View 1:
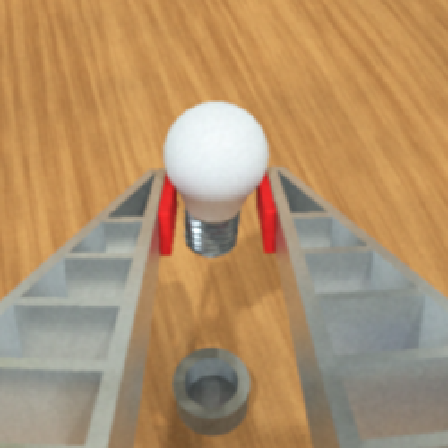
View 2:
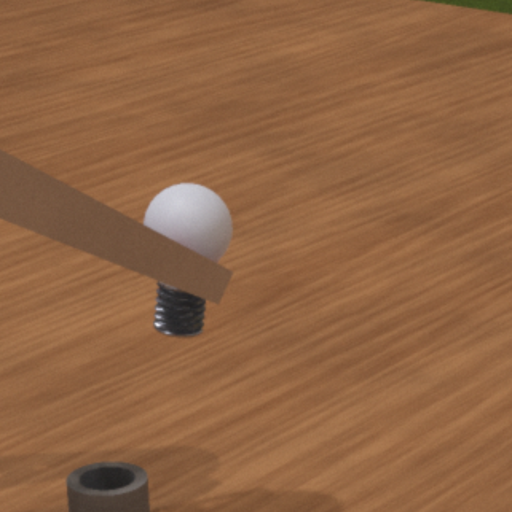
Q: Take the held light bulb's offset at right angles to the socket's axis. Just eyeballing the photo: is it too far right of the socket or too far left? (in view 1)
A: It's too far right.
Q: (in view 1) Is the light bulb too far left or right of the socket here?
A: right
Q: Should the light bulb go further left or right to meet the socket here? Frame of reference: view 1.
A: left
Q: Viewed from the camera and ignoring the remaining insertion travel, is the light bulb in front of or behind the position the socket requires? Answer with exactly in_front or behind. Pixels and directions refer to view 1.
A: behind
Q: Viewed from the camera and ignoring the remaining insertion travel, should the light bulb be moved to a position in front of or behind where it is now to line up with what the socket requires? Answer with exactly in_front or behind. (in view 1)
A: in_front
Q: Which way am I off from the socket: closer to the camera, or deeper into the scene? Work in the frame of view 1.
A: Deeper into the scene.
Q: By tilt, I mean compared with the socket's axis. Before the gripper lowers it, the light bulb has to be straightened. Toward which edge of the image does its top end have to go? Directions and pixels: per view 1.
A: Left
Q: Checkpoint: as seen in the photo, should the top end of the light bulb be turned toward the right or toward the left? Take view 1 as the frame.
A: left
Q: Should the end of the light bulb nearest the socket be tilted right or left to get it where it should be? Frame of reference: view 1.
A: right
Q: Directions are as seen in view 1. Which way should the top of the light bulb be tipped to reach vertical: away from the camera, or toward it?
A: toward
